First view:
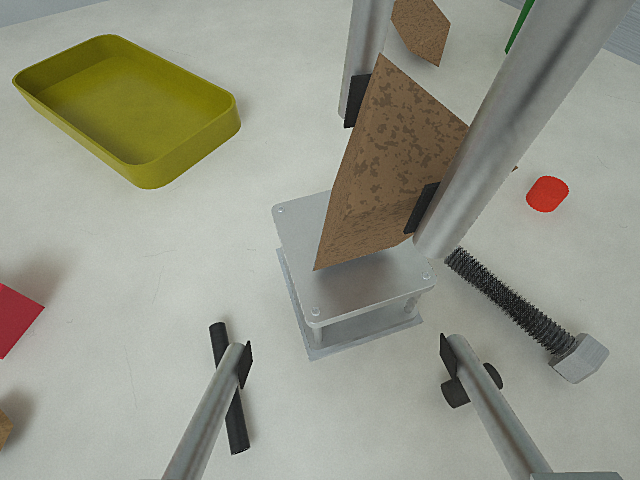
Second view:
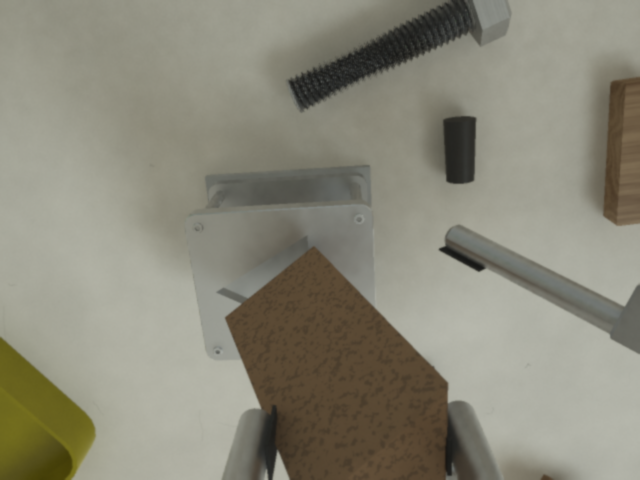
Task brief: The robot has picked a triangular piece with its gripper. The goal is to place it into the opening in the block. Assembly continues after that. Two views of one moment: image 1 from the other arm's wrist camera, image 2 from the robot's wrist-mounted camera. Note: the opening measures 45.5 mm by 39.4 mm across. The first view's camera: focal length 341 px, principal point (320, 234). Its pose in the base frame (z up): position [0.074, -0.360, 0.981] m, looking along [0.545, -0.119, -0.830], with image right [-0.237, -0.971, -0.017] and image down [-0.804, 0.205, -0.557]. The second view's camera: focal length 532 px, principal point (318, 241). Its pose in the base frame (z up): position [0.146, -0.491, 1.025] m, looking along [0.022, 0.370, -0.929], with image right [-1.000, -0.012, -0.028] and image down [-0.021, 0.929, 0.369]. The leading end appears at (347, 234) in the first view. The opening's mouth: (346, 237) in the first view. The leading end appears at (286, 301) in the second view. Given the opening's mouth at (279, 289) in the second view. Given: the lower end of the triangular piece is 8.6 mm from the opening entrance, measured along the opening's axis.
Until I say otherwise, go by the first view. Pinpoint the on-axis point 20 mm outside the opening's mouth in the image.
(348, 214)
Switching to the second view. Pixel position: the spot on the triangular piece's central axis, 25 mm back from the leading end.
(307, 332)
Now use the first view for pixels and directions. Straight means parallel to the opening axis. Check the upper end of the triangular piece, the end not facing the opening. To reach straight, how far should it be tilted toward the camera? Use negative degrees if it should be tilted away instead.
-20°
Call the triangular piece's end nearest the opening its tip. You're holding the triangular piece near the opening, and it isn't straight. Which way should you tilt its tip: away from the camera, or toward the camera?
toward
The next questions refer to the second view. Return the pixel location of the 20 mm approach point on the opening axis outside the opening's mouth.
(274, 313)
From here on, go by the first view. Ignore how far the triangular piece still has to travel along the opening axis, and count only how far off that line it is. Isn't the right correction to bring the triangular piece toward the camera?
No
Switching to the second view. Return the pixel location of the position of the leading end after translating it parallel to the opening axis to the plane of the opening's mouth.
(288, 291)
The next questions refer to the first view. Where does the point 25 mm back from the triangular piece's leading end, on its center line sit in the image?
(357, 221)
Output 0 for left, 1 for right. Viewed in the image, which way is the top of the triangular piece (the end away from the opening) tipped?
1
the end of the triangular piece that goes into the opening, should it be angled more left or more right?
right
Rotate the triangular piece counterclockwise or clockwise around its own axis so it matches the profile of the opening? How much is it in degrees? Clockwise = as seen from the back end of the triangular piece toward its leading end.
0°
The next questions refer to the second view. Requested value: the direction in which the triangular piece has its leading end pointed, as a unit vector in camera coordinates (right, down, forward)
[-0.34, -0.33, 0.88]
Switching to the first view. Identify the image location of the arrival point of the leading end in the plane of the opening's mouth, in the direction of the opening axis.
(346, 244)
